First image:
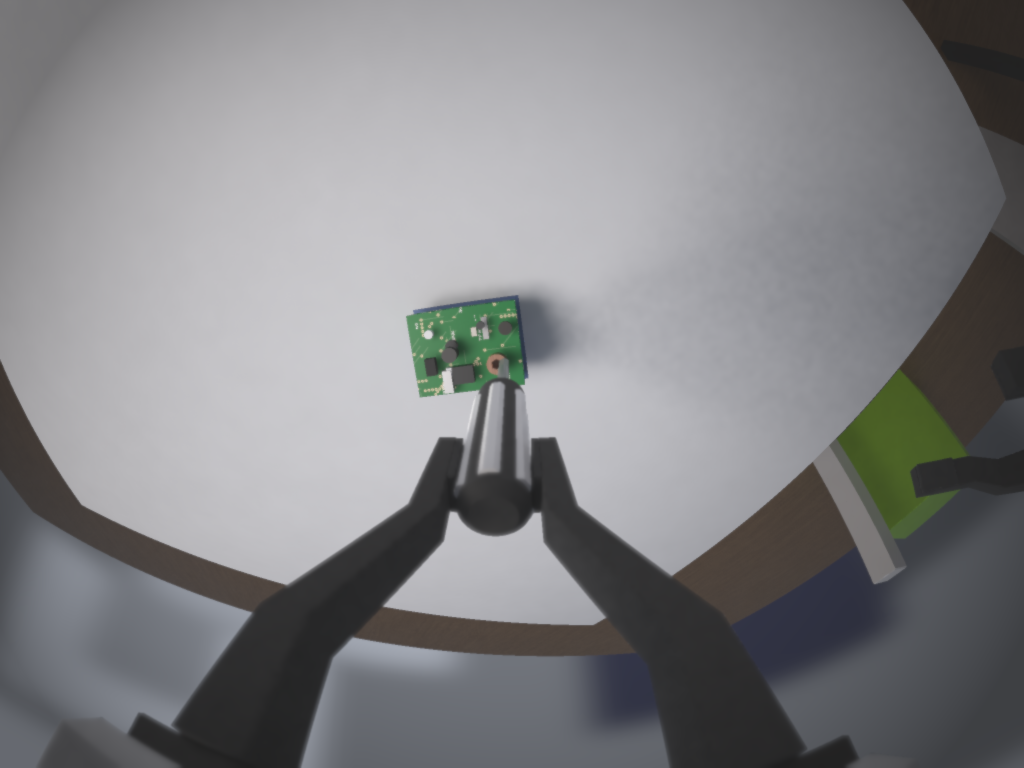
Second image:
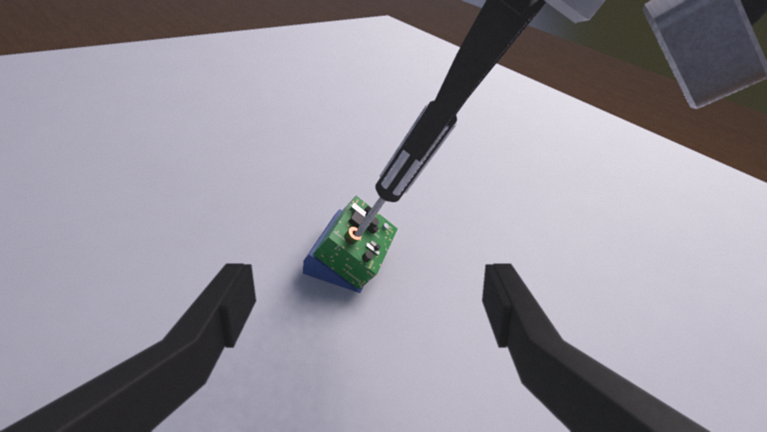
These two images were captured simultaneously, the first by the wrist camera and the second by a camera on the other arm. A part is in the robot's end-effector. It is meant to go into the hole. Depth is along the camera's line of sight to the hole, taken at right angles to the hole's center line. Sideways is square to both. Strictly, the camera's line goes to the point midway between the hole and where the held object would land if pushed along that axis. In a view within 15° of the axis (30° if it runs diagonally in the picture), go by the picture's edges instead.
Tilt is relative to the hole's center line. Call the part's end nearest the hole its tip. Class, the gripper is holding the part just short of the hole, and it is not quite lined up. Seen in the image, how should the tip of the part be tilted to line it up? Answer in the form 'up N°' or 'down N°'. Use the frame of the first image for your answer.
down 8°
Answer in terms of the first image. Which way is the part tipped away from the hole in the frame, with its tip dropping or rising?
rising
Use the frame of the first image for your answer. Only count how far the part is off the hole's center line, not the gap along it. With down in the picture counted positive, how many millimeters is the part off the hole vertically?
-2 mm
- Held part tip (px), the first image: (504, 362)
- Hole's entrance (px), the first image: (496, 364)
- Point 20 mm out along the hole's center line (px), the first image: (494, 373)
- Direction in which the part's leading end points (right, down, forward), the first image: [0.00, -0.38, 0.93]
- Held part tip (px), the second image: (357, 234)
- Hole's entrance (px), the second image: (355, 233)
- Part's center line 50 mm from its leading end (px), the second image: (393, 183)
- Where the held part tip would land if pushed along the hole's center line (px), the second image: (354, 237)
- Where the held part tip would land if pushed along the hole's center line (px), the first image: (504, 361)
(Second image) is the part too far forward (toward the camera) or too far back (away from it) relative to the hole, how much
too far forward, 3 mm
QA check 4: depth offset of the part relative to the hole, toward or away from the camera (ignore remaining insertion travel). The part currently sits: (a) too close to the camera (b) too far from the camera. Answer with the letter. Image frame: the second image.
a
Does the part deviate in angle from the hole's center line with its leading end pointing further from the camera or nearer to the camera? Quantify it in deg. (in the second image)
Further, 1°
